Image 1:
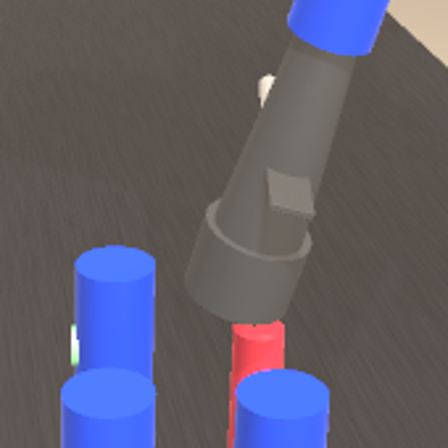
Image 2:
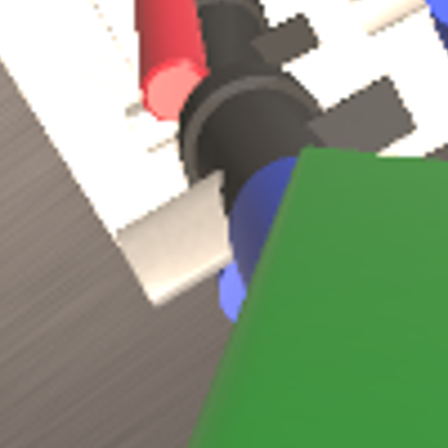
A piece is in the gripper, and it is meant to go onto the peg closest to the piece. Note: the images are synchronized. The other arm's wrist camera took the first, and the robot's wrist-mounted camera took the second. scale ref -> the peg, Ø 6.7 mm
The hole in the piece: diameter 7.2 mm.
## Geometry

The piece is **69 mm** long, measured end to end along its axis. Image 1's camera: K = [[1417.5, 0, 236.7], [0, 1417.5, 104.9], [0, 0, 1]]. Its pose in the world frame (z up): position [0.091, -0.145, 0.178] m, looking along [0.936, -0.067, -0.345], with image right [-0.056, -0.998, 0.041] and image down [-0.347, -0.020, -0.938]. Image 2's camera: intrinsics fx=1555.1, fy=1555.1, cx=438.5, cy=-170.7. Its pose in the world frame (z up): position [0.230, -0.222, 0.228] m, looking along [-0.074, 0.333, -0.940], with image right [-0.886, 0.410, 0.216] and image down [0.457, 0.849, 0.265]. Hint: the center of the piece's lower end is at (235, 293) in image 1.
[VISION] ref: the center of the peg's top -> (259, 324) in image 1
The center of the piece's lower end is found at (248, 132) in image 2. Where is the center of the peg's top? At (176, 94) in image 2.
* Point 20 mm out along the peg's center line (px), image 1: (266, 181)
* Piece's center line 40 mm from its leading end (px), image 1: (339, 7)
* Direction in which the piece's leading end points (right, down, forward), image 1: [-0.29, 0.85, 0.43]
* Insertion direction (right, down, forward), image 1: [-0.04, 0.94, 0.35]
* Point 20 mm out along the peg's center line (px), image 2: (189, 195)
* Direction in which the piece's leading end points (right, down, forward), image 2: [-0.22, 0.01, 0.98]
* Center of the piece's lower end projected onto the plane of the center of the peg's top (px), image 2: (241, 99)
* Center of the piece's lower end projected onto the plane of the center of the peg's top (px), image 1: (233, 343)
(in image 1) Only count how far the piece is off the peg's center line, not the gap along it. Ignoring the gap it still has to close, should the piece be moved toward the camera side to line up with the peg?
No
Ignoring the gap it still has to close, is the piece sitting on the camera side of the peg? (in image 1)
Yes
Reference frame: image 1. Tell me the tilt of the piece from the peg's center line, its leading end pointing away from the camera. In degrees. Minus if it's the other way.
+6.2
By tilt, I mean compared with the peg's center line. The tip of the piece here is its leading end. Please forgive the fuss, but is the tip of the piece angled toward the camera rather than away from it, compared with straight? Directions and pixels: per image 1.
No
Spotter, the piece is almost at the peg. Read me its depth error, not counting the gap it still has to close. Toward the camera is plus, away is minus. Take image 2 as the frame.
-2 mm
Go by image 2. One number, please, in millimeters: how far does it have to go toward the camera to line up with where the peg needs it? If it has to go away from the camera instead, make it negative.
+2 mm
